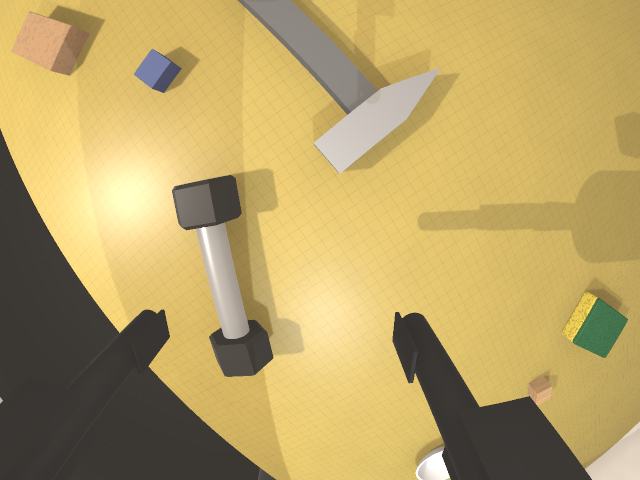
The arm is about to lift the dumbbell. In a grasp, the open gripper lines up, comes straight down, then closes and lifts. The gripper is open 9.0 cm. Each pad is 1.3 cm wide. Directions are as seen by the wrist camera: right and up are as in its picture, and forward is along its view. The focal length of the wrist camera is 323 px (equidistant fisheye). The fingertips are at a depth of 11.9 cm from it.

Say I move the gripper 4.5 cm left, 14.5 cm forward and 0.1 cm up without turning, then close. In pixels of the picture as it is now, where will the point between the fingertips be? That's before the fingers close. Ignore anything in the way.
(245, 278)

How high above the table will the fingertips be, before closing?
2.1 cm

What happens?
It's held firmly, and lifts cleanly.
